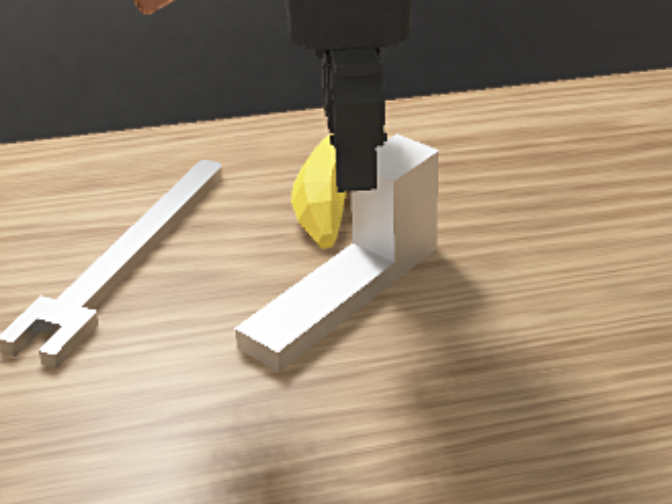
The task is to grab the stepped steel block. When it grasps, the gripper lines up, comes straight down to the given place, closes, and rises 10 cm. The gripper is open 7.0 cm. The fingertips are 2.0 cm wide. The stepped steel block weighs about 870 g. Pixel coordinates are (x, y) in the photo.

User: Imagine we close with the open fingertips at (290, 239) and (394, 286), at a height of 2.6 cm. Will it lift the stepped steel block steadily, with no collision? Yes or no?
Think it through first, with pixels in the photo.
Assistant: Way in: clear.
Between the pads: nothing. They close 1.3 cm short of it.
Answer: No
